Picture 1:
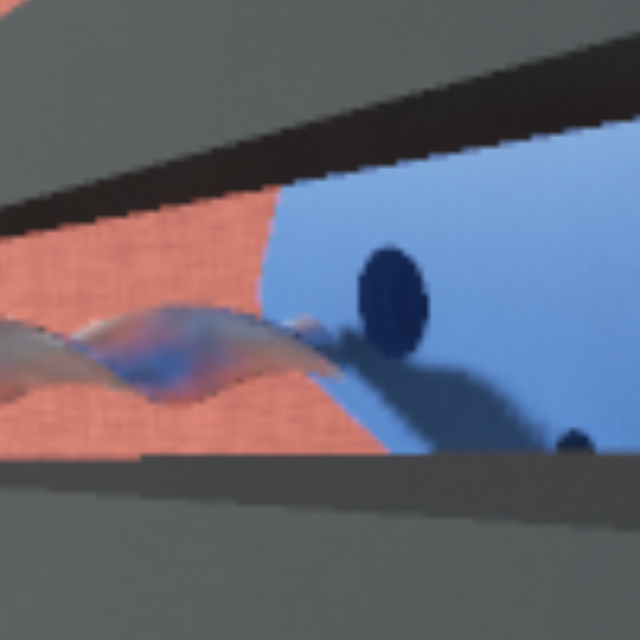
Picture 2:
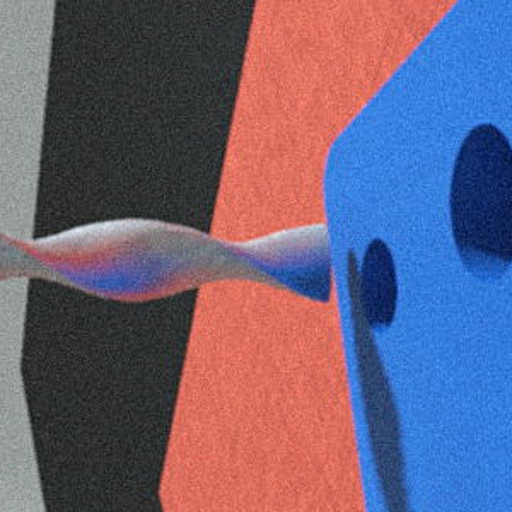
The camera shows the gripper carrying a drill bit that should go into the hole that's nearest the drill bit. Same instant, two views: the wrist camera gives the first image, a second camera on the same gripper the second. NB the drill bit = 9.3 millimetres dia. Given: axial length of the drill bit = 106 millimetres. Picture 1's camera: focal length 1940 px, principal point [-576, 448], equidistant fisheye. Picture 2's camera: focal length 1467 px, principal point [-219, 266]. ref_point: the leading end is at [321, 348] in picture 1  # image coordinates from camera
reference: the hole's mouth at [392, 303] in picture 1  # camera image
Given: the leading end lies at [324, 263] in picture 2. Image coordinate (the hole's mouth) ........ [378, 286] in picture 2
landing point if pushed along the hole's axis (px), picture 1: [344, 346]
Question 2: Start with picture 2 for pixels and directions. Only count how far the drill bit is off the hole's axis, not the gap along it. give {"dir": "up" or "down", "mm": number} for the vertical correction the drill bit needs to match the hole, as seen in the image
{"dir": "down", "mm": 3}
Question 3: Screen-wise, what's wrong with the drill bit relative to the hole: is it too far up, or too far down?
It's too far up on the screen.
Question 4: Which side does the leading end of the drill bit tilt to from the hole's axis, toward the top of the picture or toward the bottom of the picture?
down
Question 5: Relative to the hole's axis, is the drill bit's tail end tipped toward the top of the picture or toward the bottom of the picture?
up
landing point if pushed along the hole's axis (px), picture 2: [349, 262]
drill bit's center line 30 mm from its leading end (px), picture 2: [59, 259]
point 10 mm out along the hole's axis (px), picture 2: [284, 288]
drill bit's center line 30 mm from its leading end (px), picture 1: [48, 362]
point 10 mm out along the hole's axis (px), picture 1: [308, 311]
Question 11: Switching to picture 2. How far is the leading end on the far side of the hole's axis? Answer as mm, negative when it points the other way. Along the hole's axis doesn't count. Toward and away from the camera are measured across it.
8
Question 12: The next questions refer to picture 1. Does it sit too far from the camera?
Yes.
